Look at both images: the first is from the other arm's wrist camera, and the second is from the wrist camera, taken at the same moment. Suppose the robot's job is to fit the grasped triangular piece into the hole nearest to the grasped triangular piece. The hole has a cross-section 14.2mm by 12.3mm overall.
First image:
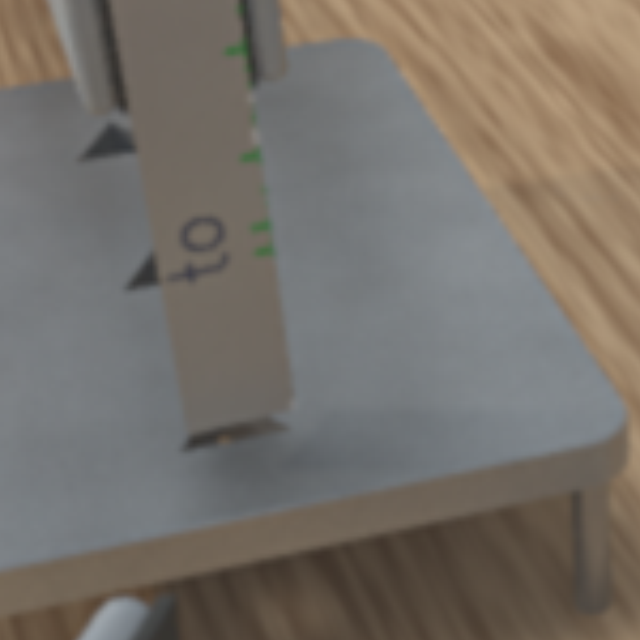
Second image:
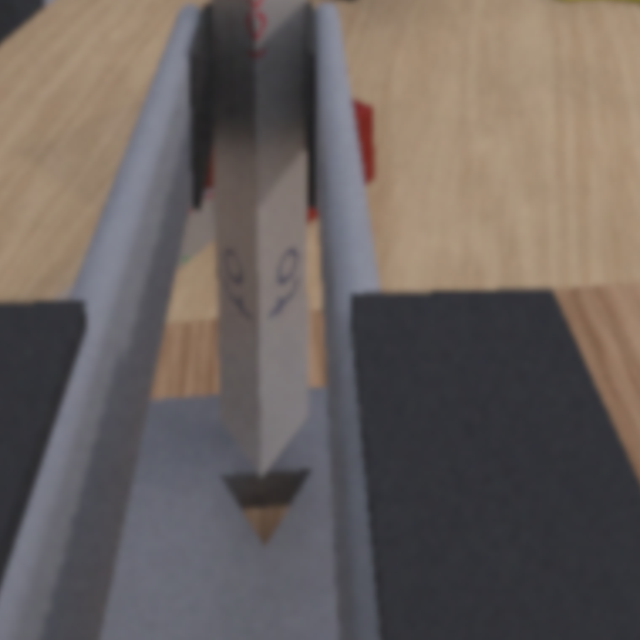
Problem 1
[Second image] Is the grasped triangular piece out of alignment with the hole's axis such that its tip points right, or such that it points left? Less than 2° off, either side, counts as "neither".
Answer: Left

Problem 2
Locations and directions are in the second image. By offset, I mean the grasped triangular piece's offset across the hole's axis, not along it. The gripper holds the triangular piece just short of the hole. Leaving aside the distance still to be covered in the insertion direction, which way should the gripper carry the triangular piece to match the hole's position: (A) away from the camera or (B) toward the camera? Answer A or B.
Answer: B

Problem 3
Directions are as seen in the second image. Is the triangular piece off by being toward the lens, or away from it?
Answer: Away from the lens, 5 mm.

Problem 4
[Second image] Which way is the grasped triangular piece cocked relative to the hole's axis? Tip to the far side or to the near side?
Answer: Near side

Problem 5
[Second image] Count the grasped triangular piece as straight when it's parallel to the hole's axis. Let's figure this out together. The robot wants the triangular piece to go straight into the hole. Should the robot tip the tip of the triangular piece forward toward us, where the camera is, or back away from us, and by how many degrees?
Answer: Back away from us, 5.4 degrees.

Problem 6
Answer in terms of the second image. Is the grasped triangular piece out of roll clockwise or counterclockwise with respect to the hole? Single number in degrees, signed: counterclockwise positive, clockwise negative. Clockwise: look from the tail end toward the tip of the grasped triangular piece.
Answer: 0.0
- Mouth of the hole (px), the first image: x=230, y=423
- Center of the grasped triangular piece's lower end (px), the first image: x=235, y=403
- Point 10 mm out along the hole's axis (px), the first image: x=222, y=356
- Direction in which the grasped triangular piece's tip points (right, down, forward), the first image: [0.00, 0.80, 0.61]
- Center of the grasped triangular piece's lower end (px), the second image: x=262, y=436
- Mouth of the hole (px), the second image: x=265, y=495
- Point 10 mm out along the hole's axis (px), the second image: x=261, y=440
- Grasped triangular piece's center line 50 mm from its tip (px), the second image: x=258, y=120
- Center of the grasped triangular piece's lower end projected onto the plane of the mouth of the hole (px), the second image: x=265, y=468
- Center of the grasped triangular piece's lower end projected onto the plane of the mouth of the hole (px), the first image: x=239, y=442

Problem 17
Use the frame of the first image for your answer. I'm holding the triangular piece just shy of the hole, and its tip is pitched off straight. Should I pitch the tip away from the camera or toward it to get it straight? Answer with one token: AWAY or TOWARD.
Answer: TOWARD
